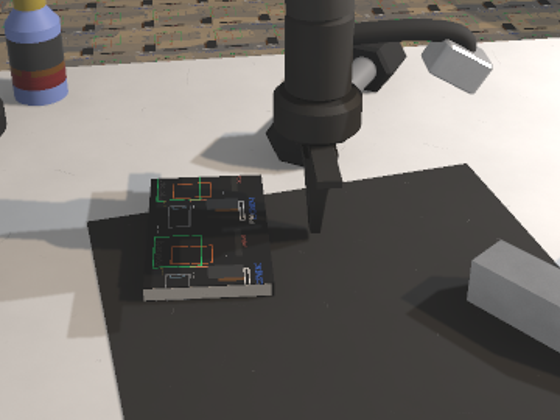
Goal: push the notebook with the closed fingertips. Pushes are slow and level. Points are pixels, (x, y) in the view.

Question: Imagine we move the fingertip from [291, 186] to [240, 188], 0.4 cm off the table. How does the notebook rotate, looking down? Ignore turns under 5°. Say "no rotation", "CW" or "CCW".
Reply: CCW
